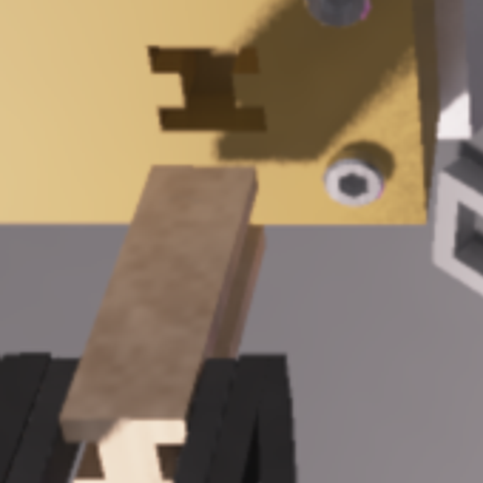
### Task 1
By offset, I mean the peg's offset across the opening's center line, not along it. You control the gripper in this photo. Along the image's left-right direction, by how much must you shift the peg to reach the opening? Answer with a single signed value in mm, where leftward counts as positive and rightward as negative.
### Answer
+3 mm

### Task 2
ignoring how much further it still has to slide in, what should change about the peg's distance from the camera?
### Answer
make it closer

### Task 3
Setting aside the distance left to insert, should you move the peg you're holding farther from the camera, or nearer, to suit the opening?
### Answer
Nearer

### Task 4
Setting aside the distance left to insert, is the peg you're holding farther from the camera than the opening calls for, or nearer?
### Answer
Farther
